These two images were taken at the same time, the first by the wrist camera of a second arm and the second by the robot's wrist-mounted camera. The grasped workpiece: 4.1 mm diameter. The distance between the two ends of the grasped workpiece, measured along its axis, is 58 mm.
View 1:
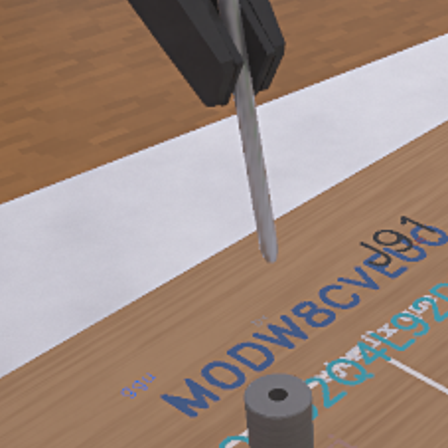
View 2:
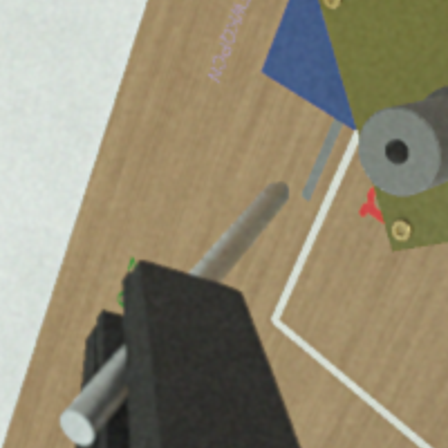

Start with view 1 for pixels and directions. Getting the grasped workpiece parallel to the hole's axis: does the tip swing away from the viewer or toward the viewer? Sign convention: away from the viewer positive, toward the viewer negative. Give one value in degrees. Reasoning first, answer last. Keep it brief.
If it were straight, the grasped workpiece would be seen about 57° from end-on
It's seen about 75° from end-on
Its rear end leans 75 - 57 = 18° away from the viewer, so its tip points toward the viewer
Answer: 18

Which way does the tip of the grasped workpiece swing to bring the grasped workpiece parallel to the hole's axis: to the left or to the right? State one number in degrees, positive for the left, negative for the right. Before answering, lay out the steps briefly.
Tip at (271, 261)
30 mm back along its center line: (247, 115)
If it were straight, that would be at (261, 128)
The difference has a component of 14.1 px to the left
At about 4.99 px/mm, that's 14.1 / 4.99 = 2.8 mm
Its rear end leans asin(2.8 / 30) = 5° that way, so its tip points to the right
Answer: 5
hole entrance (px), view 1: (278, 394)
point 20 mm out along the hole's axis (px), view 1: (273, 330)
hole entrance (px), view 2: (396, 151)
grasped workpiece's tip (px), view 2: (282, 187)
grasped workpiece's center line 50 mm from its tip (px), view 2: (116, 381)
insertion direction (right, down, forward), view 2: [0.66, -0.06, 0.75]
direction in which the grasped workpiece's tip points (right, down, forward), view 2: [0.47, -0.32, 0.82]
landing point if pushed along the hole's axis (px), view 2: (394, 154)
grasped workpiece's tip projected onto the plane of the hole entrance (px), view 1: (280, 393)
